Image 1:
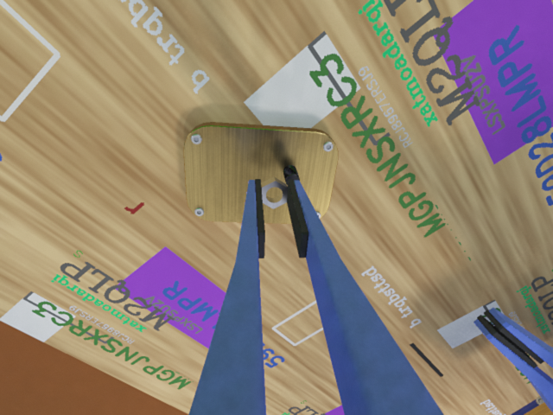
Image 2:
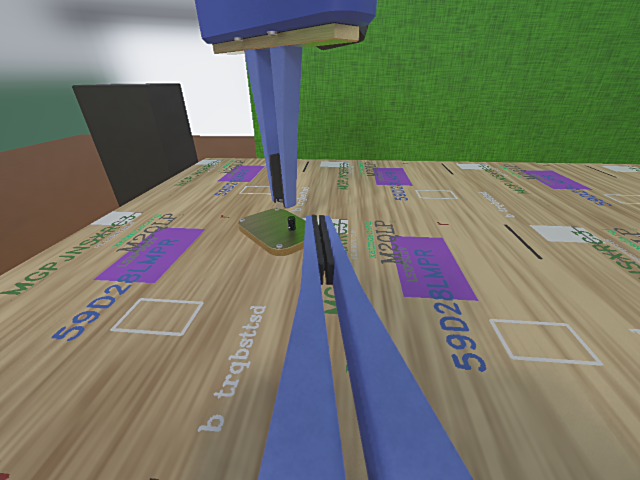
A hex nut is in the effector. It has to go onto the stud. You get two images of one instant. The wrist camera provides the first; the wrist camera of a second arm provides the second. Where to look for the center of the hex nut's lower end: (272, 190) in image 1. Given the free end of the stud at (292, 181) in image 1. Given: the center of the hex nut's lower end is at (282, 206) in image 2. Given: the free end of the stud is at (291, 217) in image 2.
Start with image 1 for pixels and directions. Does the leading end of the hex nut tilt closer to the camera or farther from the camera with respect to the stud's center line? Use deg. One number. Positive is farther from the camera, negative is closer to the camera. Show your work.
If it were straight, the hex nut would be seen about 27° from end-on
It's seen about 22° from end-on
Its back end leans 27 - 22 = 5° closer to the camera, so its leading end points farther from the camera
Final answer: 5
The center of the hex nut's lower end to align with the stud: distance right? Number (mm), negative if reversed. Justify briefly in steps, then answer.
Leading end at (272, 190), stud at (292, 181)
Gap along the axis ≈ 6.3 mm
Pushed straight on, it lands at (271, 183)
Its miss has a component of 21.1 px left
Scale that way ≈ 2.52 px/mm
Offset = 21.1 / 2.52 = 8.4 mm
Final answer: 8.4
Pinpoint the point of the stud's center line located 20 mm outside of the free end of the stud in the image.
(299, 205)
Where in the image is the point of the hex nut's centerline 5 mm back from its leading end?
(274, 195)
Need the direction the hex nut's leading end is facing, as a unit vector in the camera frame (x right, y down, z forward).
[-0.13, -0.40, 0.91]
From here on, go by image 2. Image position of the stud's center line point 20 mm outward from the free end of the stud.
(289, 191)
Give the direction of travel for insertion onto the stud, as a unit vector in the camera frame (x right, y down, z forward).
[0.01, 0.86, 0.50]
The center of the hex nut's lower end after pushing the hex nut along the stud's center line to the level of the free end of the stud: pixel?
(283, 214)
